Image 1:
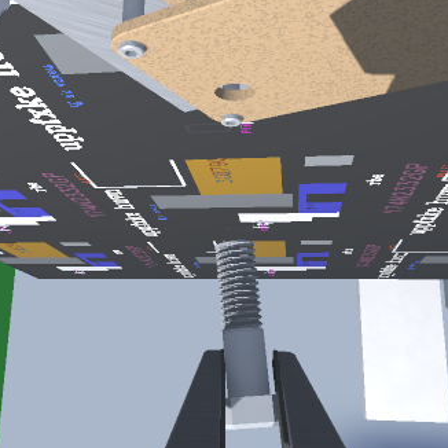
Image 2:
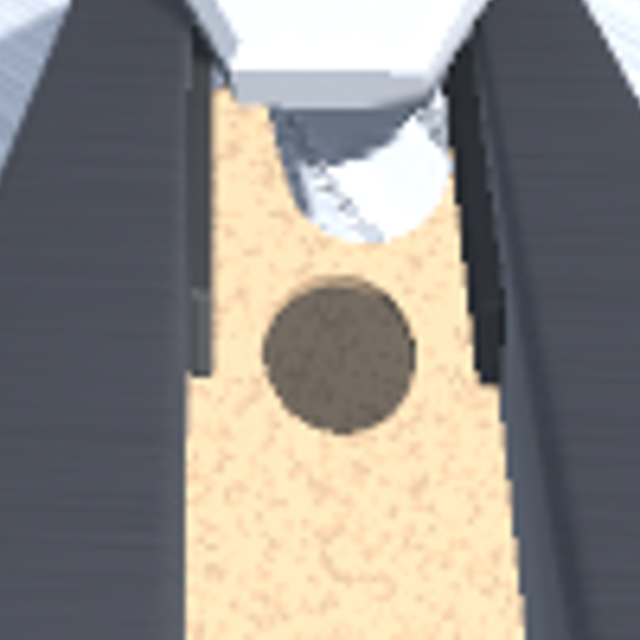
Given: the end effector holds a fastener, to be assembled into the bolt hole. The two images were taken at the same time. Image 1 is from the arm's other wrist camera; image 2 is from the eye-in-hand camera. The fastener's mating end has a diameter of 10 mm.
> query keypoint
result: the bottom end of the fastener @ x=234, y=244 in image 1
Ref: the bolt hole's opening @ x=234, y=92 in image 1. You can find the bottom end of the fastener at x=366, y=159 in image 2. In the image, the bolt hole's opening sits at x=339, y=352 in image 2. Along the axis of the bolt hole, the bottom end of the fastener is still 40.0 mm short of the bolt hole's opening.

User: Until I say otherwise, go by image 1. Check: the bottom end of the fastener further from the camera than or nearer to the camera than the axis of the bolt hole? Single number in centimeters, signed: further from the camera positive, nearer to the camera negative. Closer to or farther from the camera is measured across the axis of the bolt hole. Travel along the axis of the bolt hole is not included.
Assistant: +0.1
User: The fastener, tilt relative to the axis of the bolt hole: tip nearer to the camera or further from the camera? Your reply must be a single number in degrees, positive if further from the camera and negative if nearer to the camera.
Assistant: 0
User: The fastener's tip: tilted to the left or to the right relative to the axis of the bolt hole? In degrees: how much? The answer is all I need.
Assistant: left, 6 degrees
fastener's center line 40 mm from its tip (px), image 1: x=251, y=417
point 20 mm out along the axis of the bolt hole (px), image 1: x=234, y=165
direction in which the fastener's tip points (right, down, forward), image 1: [-0.07, -0.95, 0.31]
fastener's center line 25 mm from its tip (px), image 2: x=343, y=18
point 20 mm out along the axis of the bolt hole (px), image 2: x=352, y=275
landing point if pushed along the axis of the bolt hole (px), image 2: x=337, y=331
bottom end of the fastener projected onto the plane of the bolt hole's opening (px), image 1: x=234, y=94
